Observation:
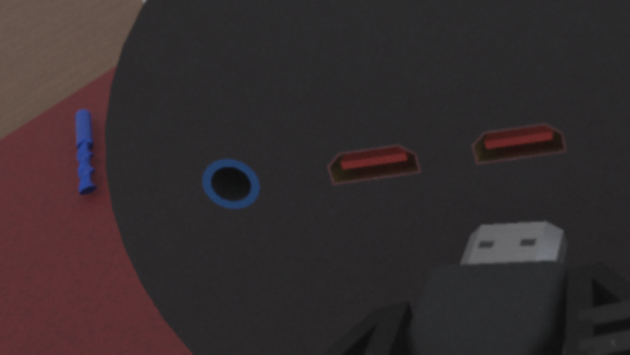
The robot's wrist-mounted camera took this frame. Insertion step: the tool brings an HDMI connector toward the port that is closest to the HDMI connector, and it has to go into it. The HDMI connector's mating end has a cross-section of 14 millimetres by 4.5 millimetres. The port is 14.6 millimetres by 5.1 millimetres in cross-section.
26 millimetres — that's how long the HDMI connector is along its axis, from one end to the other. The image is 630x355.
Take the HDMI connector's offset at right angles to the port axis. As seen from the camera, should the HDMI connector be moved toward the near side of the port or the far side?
near
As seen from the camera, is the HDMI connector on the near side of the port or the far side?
far
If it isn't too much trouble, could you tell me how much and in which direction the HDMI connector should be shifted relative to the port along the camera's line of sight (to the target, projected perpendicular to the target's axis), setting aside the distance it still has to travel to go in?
0.9 mm toward the camera
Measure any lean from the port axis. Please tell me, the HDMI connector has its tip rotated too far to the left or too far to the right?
Too far to the right.
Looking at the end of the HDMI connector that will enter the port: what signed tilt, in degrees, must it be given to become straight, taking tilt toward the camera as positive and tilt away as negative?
-9°
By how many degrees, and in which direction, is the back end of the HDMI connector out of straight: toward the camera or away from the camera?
9°, away from the camera
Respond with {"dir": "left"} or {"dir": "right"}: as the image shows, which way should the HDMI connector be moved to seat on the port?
{"dir": "left"}
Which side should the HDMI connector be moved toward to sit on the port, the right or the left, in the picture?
left
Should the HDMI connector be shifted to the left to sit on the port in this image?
Yes
